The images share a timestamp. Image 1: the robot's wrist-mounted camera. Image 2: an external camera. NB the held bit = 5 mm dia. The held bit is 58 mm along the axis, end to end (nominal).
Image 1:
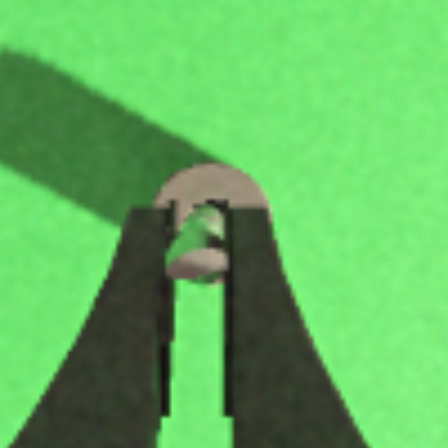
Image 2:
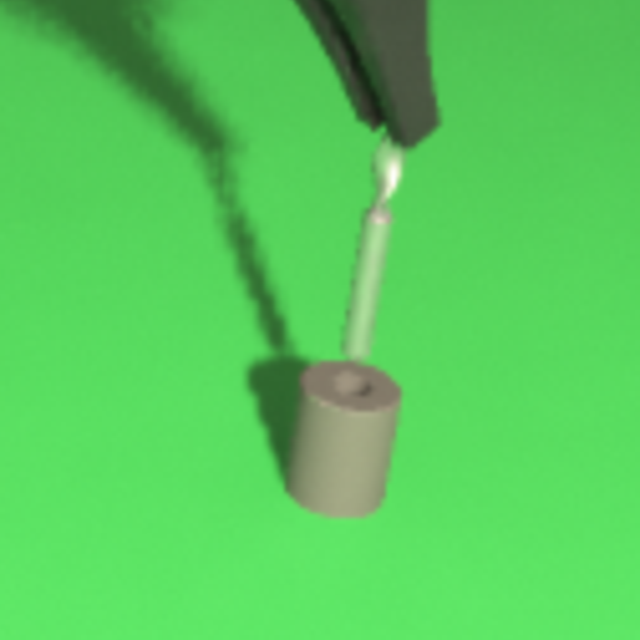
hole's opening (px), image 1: (210, 224)
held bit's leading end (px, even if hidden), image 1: (204, 224)
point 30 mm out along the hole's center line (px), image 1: (208, 239)
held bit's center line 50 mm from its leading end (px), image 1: (197, 256)
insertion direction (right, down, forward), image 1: [0.00, -0.10, 1.00]
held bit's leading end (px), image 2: (354, 354)
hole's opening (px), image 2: (351, 384)
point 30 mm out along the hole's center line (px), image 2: (378, 223)
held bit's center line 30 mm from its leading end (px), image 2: (382, 191)
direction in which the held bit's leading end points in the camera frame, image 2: [-0.11, 0.93, 0.36]
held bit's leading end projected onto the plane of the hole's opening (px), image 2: (349, 382)
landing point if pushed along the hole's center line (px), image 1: (205, 222)

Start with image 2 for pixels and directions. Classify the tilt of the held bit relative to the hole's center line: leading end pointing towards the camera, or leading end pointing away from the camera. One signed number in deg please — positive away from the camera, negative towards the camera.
0
